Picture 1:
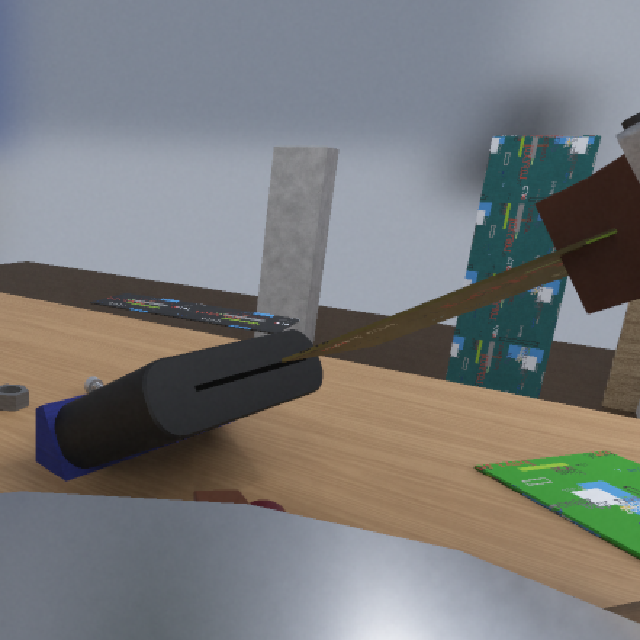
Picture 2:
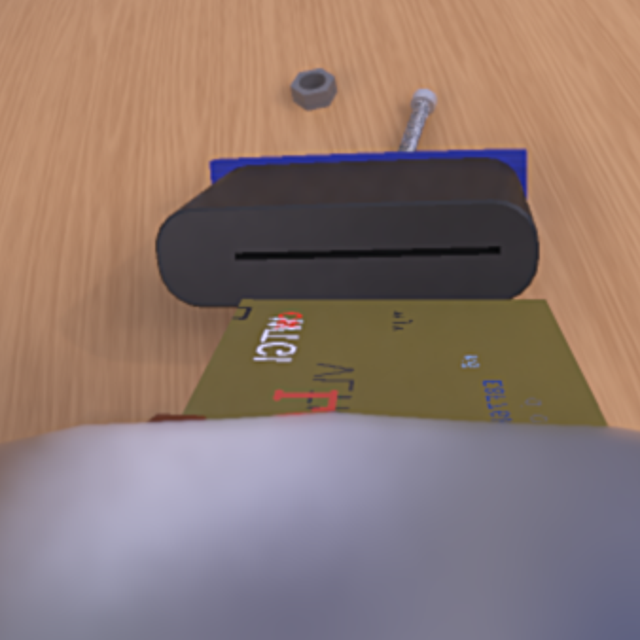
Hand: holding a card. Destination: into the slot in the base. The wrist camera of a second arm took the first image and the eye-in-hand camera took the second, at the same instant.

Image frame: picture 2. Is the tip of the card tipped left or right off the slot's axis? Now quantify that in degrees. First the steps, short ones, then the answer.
Tip at [393, 302]
30 mm back along its center line: [392, 377]
If it were straight, that would be at [376, 379]
The difference has a component of 14.4 px right
At about 7.14 px/mm, that's 14.4 / 7.14 = 2.0 mm
Its rear end leans asin(2.0 / 30) = 4° that way, so its tip points left
So: 4 degrees left

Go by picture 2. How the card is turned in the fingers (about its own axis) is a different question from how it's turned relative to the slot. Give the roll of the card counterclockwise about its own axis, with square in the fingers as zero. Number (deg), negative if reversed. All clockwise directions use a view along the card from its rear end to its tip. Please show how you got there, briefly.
Across its tip, its midline runs from [250, 301] to [538, 301]
Square in the fingers, that would run from [250, 307] to [538, 294]
So it's rolled about 3° clockwise
So: -3

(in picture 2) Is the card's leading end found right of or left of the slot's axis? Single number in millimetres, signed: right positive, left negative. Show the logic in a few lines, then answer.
Tip at [393, 302], slot at [364, 253]
Gap along the axis ≈ 21.8 mm
Pushed straight in, it lands at [402, 263]
Its miss has a component of 38.9 px right
Scale that way ≈ 4.95 px/mm
Offset = 38.9 / 4.95 = 7.9 mm
So: +7.9

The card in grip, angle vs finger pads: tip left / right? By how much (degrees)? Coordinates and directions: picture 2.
4 degrees left

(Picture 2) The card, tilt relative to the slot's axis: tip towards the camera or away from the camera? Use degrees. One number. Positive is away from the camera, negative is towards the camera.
+2

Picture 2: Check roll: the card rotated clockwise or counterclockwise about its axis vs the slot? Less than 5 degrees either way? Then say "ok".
ok

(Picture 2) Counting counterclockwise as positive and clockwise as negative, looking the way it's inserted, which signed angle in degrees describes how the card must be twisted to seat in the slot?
3°
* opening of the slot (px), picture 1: [256, 371]
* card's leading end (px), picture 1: [332, 352]
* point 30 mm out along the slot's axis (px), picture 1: [340, 338]
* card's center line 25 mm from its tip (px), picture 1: [418, 319]
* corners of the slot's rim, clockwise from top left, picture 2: [237, 252], [497, 246], [497, 254], [238, 260]
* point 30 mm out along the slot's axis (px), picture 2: [343, 308]
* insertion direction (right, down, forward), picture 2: [0.01, -0.27, 0.96]
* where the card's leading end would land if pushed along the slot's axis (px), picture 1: [273, 374]

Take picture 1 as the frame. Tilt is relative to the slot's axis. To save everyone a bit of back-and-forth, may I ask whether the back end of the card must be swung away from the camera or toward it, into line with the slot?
Toward

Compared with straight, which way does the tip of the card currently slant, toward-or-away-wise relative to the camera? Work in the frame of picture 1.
Toward the camera
